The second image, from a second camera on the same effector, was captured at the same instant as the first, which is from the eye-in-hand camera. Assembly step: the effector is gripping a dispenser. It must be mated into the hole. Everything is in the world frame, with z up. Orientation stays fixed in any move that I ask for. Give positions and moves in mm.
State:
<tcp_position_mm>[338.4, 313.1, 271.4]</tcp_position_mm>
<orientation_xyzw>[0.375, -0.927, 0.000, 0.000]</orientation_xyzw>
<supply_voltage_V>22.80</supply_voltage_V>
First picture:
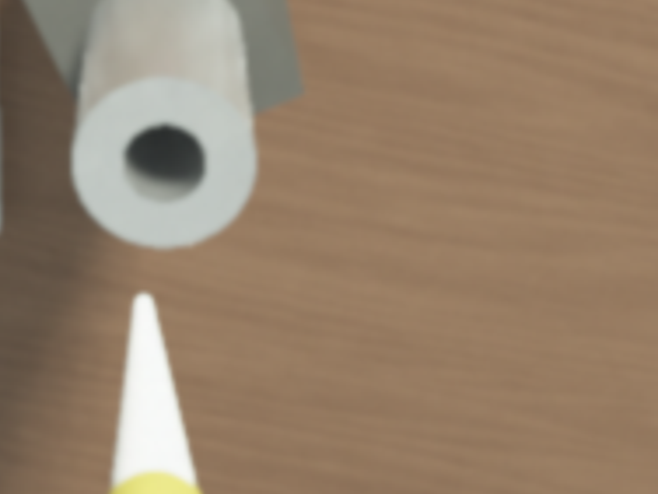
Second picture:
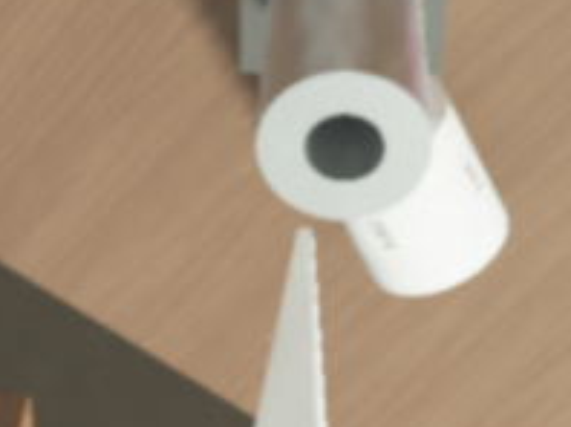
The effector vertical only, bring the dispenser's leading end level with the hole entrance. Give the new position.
[338.4, 313.1, 248.7]
